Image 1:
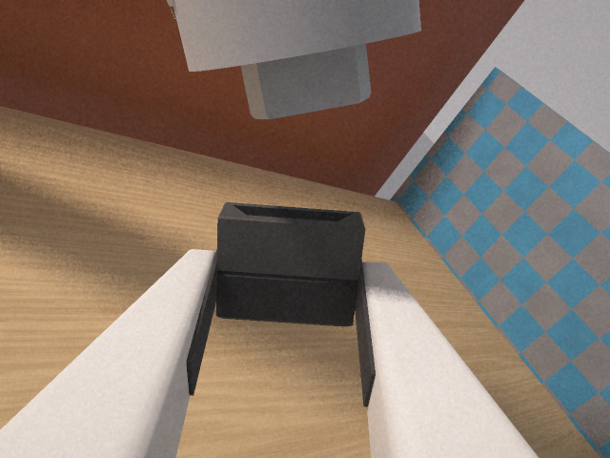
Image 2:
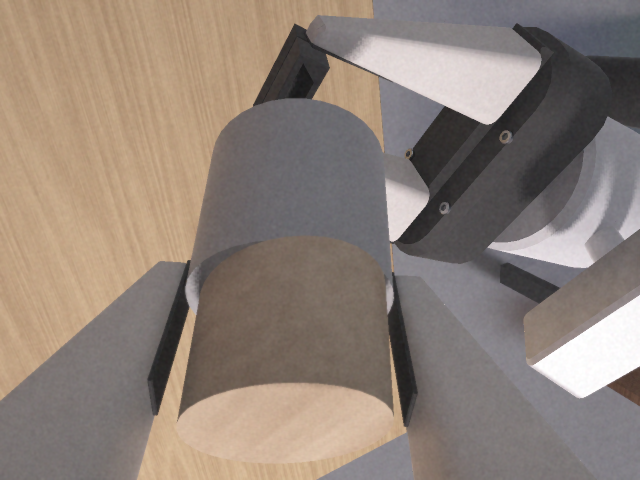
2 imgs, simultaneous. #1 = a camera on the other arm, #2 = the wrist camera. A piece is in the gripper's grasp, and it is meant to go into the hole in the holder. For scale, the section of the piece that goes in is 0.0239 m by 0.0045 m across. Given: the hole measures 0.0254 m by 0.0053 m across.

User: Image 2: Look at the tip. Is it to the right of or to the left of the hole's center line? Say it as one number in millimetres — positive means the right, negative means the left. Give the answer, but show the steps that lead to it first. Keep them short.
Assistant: Tip at (299, 137), hole at (290, 106)
Gap along the axis ≈ 21.4 mm
Pushed straight in, it lands at (294, 99)
Its miss has a component of 5.1 px to the right
Scale that way ≈ 3.53 px/mm
Offset = 5.1 / 3.53 = 1.4 mm
So: 1.4
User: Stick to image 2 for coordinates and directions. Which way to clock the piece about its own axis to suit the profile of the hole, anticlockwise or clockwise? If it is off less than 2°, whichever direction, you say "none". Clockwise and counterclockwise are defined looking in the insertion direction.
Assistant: Clockwise
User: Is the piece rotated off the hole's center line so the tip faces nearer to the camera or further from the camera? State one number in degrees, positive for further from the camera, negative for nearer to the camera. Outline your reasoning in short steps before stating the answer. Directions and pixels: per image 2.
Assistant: If it were straight, the piece would be seen about 31° from end-on
It's seen about 43° from end-on
Its tail end leans 43 - 31 = 12° further from the camera, so its tip points nearer to the camera
So: -12
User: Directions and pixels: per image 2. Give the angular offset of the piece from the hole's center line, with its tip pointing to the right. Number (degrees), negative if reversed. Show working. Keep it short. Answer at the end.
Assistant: Tip at (299, 137)
50 mm back along its center line: (288, 314)
If it were straight, that would be at (319, 280)
The difference has a component of 36.1 px to the left
At about 5.34 px/mm, that's 36.1 / 5.34 = 6.8 mm
Its tail end leans asin(6.8 / 50) = 8° that way, so its tip points to the right
So: 8
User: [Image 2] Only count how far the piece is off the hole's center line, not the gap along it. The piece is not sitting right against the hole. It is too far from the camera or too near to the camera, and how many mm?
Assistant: Too near to the camera, by 2.0 mm.
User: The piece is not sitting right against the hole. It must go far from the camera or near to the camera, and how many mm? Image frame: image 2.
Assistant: Far from the camera, by 2.0 mm.
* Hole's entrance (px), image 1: (292, 213)
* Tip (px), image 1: (313, 109)
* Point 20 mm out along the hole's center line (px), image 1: (299, 115)
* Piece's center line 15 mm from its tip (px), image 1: (299, 26)
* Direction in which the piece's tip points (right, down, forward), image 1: [0.16, 0.92, 0.36]
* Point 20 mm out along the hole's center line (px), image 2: (294, 142)
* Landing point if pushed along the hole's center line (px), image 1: (304, 214)
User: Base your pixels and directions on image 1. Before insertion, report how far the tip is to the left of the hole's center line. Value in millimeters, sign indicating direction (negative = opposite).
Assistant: -2.4
